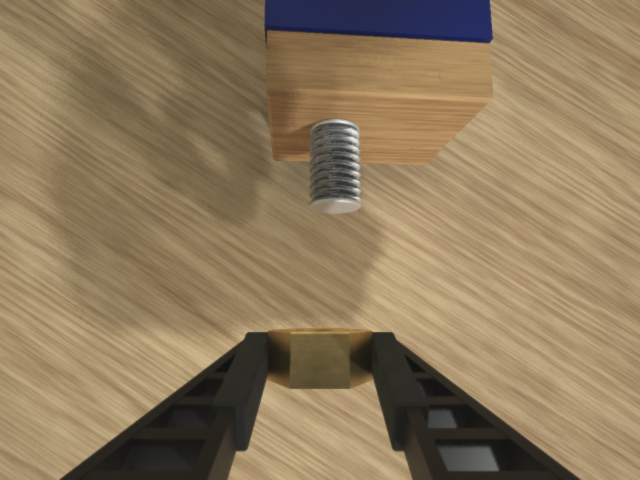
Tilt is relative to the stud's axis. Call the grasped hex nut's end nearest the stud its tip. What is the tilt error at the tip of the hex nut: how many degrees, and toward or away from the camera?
2° away from the camera
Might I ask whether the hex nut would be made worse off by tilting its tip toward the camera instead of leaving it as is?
No
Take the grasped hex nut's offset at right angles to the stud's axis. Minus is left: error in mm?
-5 mm
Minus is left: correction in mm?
5 mm
